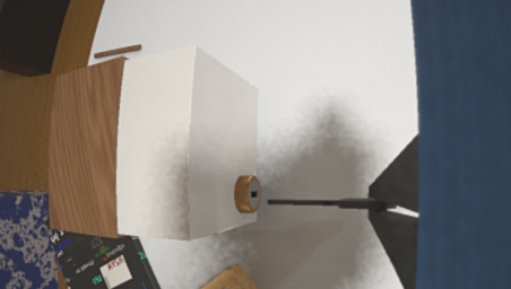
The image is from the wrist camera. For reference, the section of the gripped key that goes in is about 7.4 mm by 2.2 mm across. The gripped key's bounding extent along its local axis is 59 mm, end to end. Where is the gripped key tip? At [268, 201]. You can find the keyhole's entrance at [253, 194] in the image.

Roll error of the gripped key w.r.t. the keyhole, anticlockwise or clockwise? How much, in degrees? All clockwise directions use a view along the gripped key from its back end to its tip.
Hard to tell from this view: somewhere between 9° clockwise and 24° anticlockwise. A closer look or another angle would help.
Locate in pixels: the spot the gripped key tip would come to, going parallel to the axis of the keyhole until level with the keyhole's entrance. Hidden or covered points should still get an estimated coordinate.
[254, 201]
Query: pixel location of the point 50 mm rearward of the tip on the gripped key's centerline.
[377, 203]
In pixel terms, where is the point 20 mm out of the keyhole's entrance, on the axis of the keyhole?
[295, 194]
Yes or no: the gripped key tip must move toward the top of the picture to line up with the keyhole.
yes
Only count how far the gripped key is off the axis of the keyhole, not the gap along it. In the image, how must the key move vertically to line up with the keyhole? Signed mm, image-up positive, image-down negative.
+3.4 mm
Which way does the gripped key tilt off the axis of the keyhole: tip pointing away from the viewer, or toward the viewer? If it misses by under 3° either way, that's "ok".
ok
